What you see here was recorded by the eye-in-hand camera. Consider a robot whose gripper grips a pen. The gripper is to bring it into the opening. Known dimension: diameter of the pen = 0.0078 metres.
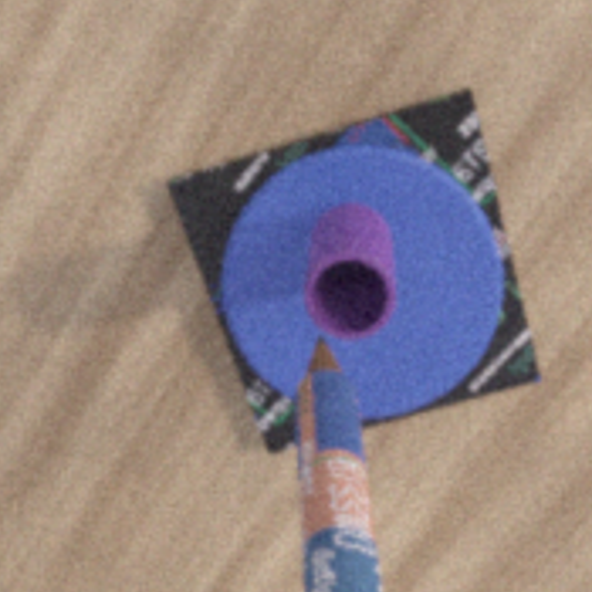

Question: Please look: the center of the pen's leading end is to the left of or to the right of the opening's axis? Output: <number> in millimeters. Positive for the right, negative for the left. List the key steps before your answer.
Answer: Leading end at [320, 337], opening at [350, 297]
Gap along the axis ≈ 27.8 mm
Pushed straight in, it lands at [325, 274]
Its miss has a component of 25.4 px to the left
Scale that way ≈ 6.38 px/mm
Offset = 25.4 / 6.38 = 4.0 mm
=> -4.0

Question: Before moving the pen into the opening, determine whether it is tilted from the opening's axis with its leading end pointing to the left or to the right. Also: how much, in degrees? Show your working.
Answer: Leading end at [320, 337]
50 mm back along its center line: [342, 583]
If it were straight, that would be at [305, 519]
The difference has a component of 40.3 px to the right
At about 10.13 px/mm, that's 40.3 / 10.13 = 4.0 mm
Its back end leans asin(4.0 / 50) = 5° that way, so its leading end points to the left
=> left, 5 degrees

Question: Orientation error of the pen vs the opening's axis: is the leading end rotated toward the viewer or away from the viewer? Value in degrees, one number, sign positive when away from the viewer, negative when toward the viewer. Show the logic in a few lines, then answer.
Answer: If it were straight, the pen would be seen about 20° from end-on
It's seen about 30° from end-on
Its back end leans 30 - 20 = 10° away from the viewer, so its leading end points toward the viewer
=> -10

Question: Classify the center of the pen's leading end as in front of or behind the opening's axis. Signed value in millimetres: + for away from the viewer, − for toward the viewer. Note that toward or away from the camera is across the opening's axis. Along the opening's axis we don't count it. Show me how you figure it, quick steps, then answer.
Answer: Leading end at [320, 337], opening at [350, 297]
Gap along the axis ≈ 27.8 mm
Pushed straight in, it lands at [325, 274]
Its miss has a component of 20.9 px toward the viewer
Scale that way ≈ 6.17 px/mm
Offset = 20.9 / 6.17 = 3.4 mm
=> -3.4
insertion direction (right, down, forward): [-0.02, -0.48, 0.88]
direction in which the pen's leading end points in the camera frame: [-0.09, -0.61, 0.79]
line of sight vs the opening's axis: 18 degrees
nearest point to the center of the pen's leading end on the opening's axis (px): [348, 362]
